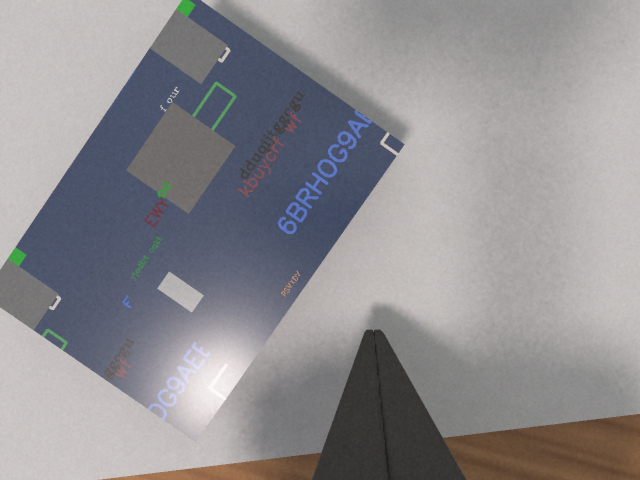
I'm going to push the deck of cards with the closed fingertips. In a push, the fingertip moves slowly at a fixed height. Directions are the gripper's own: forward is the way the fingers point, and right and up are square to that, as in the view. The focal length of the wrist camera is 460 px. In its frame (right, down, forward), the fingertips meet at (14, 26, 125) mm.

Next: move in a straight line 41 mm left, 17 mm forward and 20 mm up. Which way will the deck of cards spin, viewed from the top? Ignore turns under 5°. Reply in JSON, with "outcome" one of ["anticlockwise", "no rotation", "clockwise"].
{"outcome": "no rotation"}

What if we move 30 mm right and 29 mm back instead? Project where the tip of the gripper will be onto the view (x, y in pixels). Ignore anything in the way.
(516, 441)

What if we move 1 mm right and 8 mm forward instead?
(374, 312)

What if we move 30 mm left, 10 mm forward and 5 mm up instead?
(265, 293)

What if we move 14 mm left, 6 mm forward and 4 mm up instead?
(320, 305)
